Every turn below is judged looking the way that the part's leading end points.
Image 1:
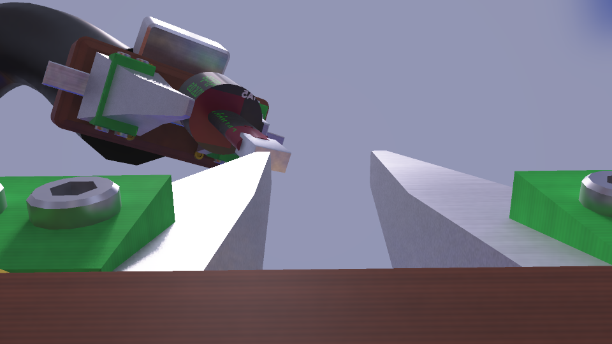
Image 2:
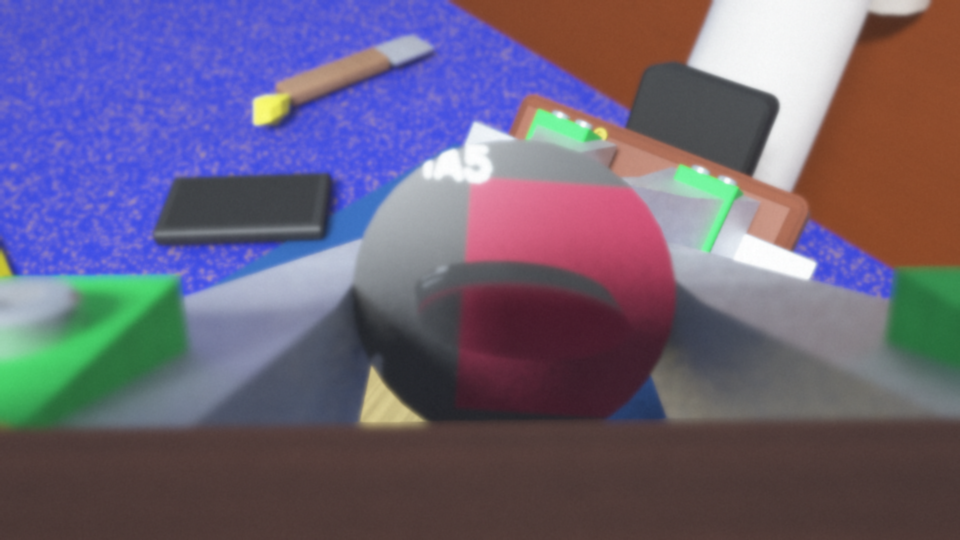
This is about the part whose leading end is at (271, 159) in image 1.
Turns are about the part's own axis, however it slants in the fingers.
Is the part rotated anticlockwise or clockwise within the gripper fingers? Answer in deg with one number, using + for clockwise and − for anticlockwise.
+5
